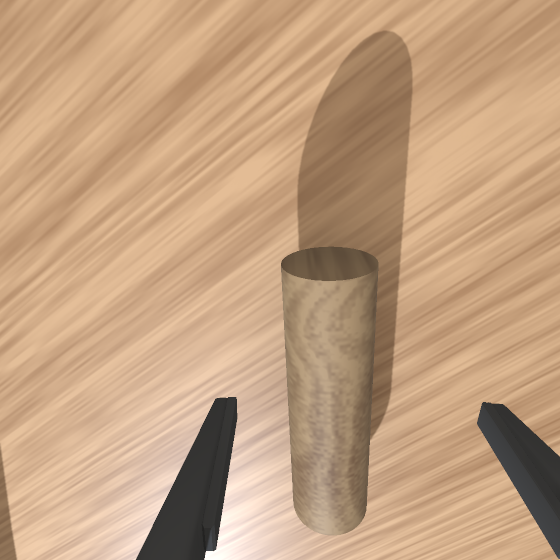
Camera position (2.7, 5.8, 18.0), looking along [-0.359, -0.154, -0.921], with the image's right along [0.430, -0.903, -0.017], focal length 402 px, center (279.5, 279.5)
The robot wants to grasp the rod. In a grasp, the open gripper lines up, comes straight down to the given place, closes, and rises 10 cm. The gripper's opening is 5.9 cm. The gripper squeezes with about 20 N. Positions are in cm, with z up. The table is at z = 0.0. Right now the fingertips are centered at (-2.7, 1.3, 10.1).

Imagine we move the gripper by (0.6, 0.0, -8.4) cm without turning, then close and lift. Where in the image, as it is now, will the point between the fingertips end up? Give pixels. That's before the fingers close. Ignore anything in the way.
(333, 265)

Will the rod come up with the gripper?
Yes
